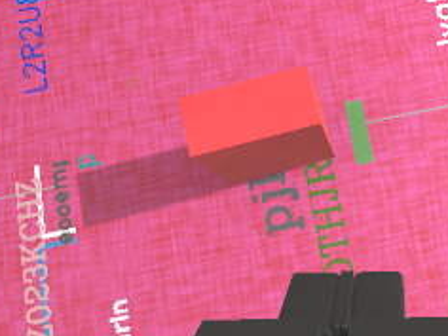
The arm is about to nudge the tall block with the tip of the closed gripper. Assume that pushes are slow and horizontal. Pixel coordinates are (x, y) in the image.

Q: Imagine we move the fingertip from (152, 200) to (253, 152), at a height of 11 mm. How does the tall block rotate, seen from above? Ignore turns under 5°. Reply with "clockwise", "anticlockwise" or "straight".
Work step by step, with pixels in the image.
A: In the image, it goes mostly right.
The center of mass is at (265, 130). Projected to the push's height, it's at (274, 142).
The push's line passes through the center of mass.
Pushing right, through the center of mass, slides it with almost no turn.
Answer: straight
